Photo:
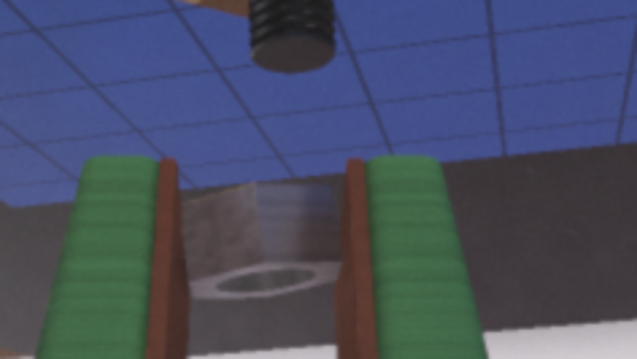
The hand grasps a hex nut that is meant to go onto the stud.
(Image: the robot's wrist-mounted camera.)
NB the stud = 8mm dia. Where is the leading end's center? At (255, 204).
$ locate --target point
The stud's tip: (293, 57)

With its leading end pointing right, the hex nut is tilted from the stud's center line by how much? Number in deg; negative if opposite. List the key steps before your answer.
Leading end at (255, 204)
10 mm back along its center line: (271, 318)
If it were straight, that would be at (259, 318)
The difference has a component of 11.9 px right
At about 11.86 px/mm, that's 11.9 / 11.86 = 1.0 mm
Its tail end leans asin(1.0 / 10) = 6° that way, so its leading end points left
So: -6

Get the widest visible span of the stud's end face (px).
86 px

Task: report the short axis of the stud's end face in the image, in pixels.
36 px

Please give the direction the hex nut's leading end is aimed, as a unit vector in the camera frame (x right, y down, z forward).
[-0.13, -0.96, 0.26]

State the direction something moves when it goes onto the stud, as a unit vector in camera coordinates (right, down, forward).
[-0.03, -0.95, 0.30]

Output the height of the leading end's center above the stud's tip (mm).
13.3 mm

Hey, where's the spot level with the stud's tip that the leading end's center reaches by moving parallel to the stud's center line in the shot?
(252, 64)
